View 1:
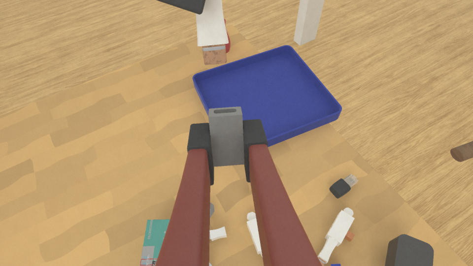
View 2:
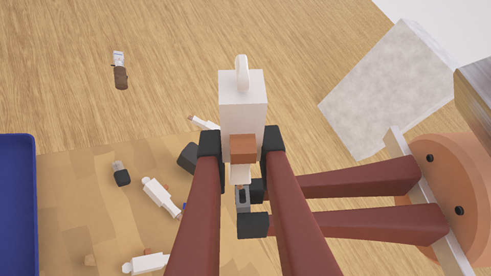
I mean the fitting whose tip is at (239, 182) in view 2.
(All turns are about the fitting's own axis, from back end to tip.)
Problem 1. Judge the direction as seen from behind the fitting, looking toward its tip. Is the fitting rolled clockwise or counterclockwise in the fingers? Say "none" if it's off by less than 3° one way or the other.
none
